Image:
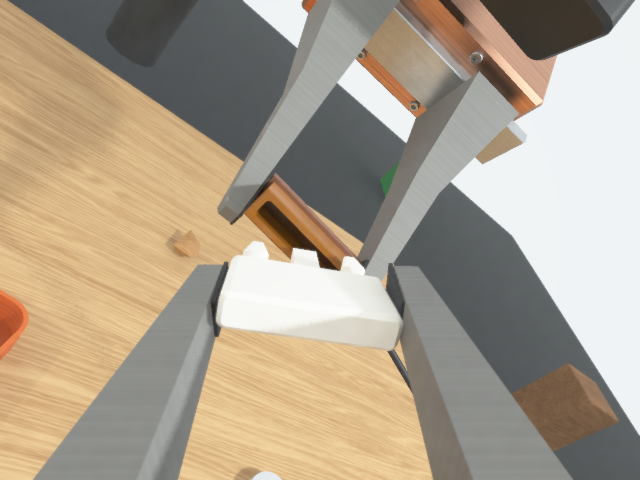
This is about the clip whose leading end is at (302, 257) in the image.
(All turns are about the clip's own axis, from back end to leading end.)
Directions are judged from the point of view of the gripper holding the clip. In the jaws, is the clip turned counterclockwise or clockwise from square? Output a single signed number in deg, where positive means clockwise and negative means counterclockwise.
10
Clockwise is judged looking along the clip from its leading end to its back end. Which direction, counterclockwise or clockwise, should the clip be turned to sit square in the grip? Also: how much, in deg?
Clockwise, 10°
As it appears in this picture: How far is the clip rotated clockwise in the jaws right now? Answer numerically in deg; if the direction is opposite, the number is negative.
10
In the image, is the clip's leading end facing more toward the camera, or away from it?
Away
